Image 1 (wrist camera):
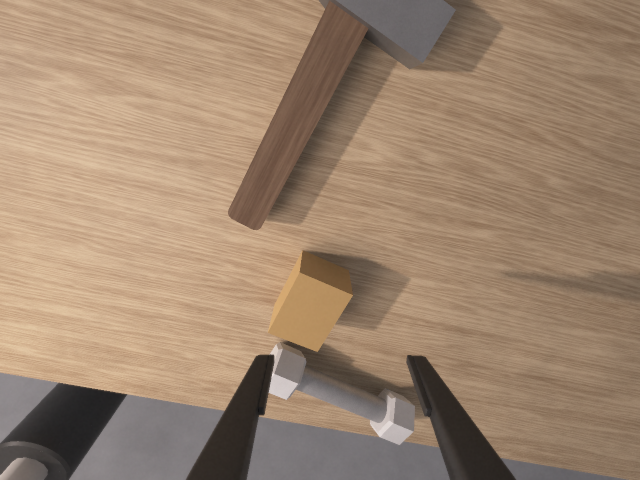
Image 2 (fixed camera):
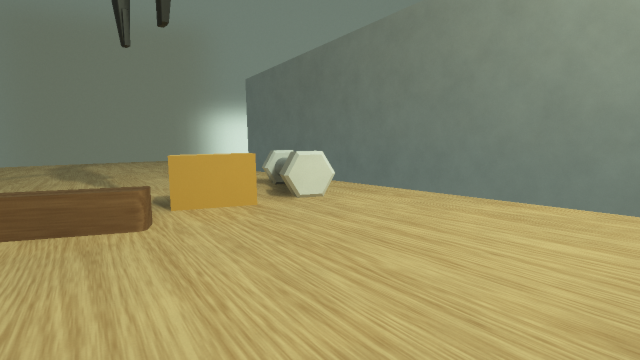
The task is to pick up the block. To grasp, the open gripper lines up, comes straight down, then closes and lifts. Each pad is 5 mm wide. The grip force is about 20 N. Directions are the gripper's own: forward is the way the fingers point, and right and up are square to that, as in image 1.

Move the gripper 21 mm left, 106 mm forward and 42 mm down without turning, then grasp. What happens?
It's held firmly, and lifts cleanly.

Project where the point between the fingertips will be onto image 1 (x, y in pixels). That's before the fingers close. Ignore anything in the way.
(307, 303)

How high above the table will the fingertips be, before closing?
25 mm
